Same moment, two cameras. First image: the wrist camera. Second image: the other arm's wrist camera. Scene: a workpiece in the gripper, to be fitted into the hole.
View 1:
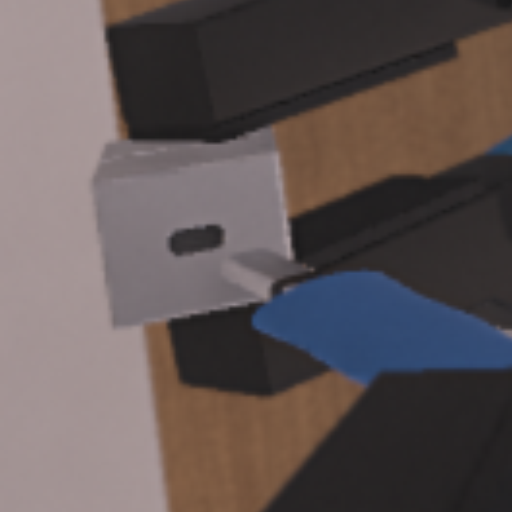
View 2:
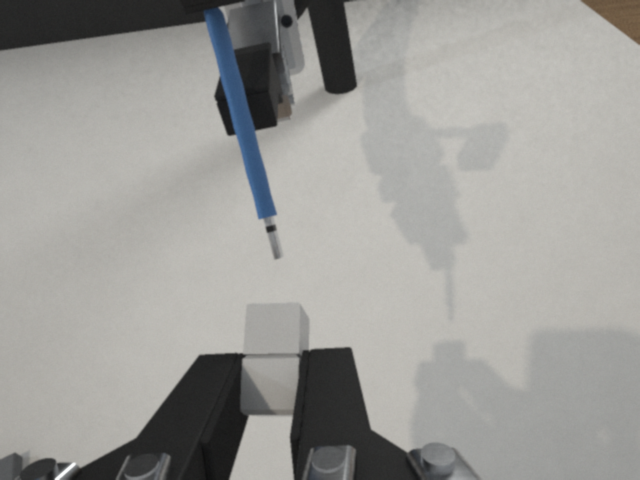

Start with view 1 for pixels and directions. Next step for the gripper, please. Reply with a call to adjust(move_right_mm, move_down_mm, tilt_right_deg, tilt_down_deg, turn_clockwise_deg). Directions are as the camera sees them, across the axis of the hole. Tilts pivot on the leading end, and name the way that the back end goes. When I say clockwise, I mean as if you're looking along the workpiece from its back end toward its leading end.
adjust(-3.6, 0.5, -30, -8, -6)
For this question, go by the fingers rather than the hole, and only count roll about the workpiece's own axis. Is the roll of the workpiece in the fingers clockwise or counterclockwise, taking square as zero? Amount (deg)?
clockwise, 12°
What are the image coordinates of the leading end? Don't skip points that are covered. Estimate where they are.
(244, 262)
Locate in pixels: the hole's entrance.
(196, 240)
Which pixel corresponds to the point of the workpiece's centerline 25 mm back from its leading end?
(443, 361)
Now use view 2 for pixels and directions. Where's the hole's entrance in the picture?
(279, 310)
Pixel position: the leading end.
(279, 258)
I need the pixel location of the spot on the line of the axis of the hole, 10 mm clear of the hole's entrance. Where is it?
(281, 272)
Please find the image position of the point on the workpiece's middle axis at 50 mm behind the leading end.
(226, 58)
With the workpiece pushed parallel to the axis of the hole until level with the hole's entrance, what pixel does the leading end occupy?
(276, 306)
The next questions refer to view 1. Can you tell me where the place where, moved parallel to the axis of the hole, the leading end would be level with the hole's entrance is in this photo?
(241, 231)
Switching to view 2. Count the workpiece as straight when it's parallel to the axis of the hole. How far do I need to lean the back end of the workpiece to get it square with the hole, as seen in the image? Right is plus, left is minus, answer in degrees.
17°
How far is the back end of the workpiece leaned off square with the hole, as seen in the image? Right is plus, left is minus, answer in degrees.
-17°
